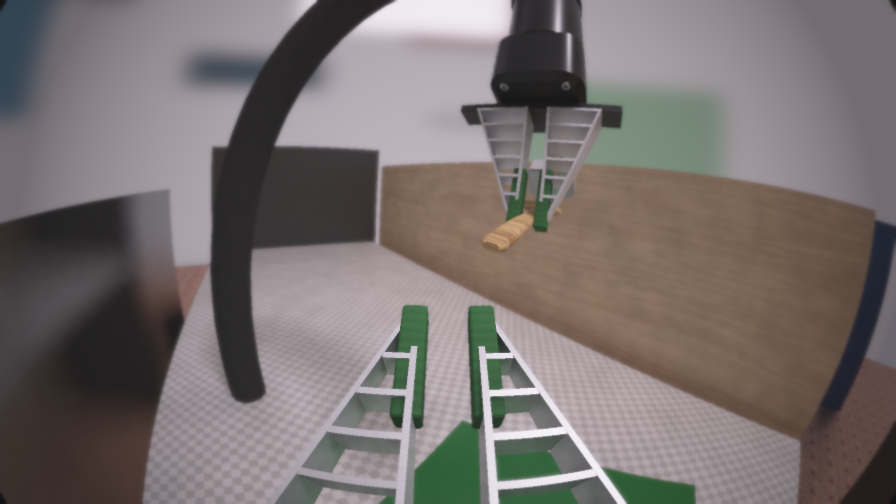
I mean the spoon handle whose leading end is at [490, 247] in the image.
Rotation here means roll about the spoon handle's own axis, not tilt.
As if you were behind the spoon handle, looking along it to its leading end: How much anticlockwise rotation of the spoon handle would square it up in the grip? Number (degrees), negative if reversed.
-11
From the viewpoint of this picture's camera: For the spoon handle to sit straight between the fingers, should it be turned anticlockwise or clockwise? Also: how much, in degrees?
Anticlockwise, 11°
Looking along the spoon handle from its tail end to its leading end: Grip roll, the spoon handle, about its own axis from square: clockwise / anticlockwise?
Anticlockwise
